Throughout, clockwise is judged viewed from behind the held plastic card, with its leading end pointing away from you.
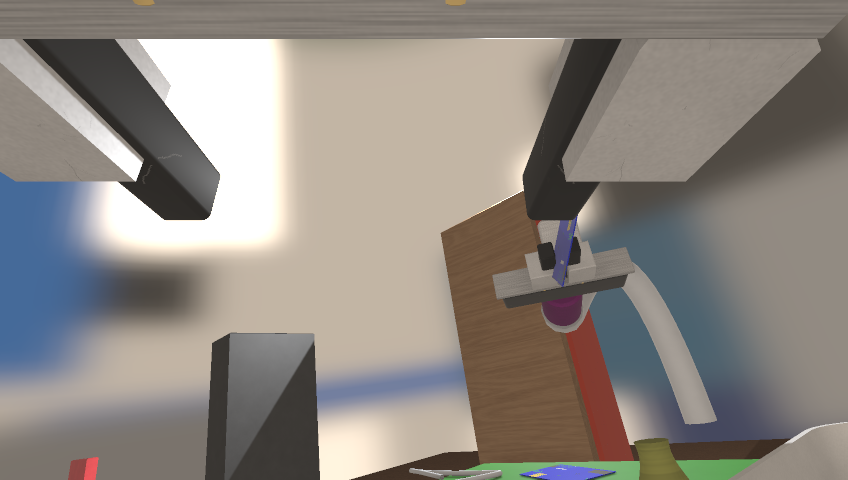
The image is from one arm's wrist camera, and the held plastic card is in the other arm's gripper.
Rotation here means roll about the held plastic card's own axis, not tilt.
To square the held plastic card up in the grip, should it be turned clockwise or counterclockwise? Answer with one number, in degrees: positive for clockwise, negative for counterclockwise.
24

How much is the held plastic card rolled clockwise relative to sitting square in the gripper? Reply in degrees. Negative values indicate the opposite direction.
-24
